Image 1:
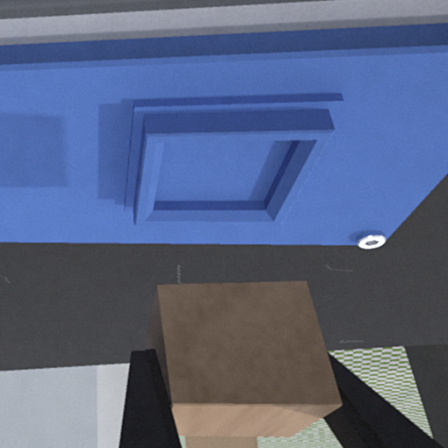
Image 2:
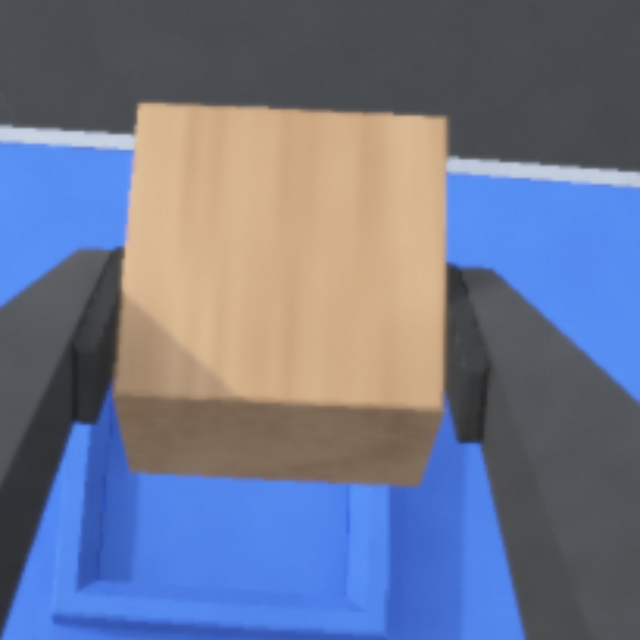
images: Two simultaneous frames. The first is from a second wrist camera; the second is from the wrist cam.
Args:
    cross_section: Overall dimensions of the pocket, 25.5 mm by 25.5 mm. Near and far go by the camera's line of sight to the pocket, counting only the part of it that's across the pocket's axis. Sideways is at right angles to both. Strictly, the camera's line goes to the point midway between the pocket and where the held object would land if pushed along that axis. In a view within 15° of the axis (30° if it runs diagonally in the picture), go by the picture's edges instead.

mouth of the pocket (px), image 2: (229, 464)
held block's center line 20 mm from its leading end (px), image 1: (236, 417)
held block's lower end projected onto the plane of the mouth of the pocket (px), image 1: (201, 193)
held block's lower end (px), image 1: (216, 309)
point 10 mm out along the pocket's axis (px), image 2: (233, 435)
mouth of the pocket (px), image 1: (220, 185)
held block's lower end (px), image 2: (281, 346)
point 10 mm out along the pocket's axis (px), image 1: (226, 225)
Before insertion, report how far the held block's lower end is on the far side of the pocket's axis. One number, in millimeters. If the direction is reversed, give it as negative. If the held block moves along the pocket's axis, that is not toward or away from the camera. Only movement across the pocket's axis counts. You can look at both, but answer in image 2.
3.3
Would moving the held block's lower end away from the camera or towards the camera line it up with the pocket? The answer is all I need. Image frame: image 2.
towards
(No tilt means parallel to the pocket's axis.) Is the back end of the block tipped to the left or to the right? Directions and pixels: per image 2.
left
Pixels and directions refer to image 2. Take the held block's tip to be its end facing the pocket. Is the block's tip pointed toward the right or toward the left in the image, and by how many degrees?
Toward the right, 3°
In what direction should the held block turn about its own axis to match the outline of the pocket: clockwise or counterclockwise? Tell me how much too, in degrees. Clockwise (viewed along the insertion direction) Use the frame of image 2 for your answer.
0°
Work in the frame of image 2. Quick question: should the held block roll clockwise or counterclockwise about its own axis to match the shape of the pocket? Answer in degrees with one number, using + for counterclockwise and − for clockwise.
0
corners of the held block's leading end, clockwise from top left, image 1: (156, 283), (306, 279), (266, 331), (145, 332)
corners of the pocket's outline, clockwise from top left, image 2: (115, 340), (356, 356), (348, 592), (95, 576)
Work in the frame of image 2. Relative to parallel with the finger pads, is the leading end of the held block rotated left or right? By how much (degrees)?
0°
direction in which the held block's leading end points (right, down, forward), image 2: [-0.01, 0.41, 0.91]
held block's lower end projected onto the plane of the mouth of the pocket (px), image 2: (264, 438)
